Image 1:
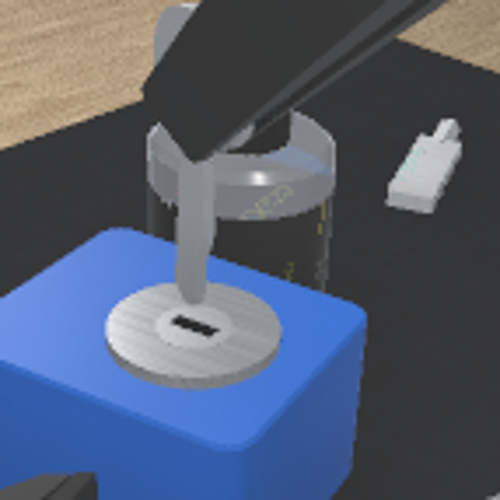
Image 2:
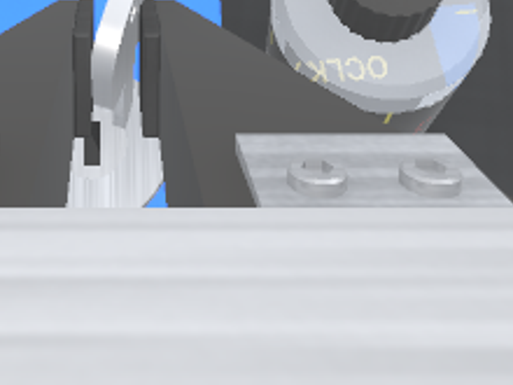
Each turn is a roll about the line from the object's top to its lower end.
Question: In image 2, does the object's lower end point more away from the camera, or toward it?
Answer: Away
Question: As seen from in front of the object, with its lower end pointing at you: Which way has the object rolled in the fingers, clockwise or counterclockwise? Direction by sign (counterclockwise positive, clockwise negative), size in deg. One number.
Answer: +17
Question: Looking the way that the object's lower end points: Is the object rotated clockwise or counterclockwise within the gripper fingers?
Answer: Clockwise
